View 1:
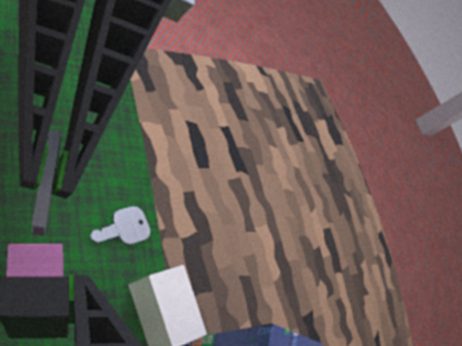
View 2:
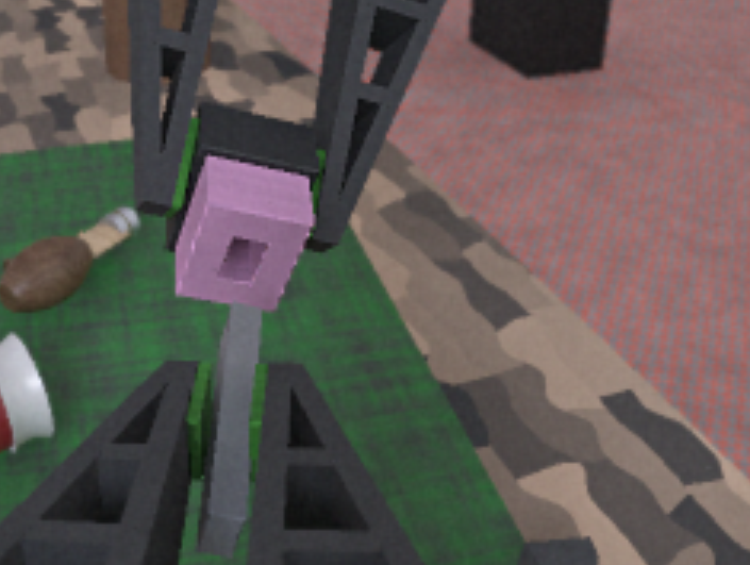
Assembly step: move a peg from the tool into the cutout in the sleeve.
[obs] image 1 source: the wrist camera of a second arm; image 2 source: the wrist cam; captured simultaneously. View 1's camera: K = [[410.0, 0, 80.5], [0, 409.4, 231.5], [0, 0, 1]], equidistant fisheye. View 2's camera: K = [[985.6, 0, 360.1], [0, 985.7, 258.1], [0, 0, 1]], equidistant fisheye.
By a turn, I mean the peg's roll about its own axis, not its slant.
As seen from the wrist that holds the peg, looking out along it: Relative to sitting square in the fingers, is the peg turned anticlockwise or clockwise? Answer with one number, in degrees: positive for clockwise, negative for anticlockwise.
15
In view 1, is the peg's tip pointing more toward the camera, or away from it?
Toward
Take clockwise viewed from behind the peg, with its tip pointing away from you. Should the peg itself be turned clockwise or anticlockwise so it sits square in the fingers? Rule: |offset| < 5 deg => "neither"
Anticlockwise
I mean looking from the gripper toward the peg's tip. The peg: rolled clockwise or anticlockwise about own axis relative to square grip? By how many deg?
Clockwise, 15 deg
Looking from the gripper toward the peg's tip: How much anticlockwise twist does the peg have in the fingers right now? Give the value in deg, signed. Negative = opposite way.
-15
